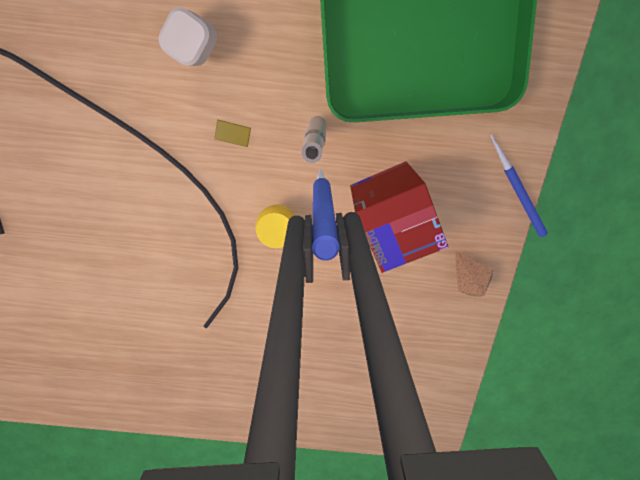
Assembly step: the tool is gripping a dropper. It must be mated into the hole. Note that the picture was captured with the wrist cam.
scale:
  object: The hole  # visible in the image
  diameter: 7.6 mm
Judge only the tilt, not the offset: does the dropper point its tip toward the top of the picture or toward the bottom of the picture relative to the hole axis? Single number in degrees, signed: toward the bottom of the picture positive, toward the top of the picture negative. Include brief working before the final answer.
Tip at (320, 170)
50 mm back along its center line: (322, 194)
If it were straight, that would be at (318, 196)
The difference has a component of 1.3 px toward the top of the picture
At about 2.25 px/mm, that's 1.3 / 2.25 = 0.6 mm
Its back end leans asin(0.6 / 50) = 1° that way, so its tip points toward the bottom of the picture
=> 1
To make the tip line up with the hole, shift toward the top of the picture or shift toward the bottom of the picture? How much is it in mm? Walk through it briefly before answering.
Tip at (320, 170), hole at (311, 152)
Gap along the axis ≈ 13.1 mm
Pushed straight in, it lands at (321, 165)
Its miss has a component of 12.5 px toward the bottom of the picture
Scale that way ≈ 1.76 px/mm
Offset = 12.5 / 1.76 = 7.1 mm
=> Up, 7.1 mm
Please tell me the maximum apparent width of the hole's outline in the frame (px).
13 px
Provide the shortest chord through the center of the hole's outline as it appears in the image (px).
13 px
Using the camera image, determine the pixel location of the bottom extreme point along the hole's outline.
(312, 159)
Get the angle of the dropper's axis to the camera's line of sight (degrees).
12°
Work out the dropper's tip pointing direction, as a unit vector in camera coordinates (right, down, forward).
[-0.01, -0.37, 0.93]
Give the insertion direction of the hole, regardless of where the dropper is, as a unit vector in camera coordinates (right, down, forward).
[0.02, -0.38, 0.93]
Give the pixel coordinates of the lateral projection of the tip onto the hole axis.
(311, 157)
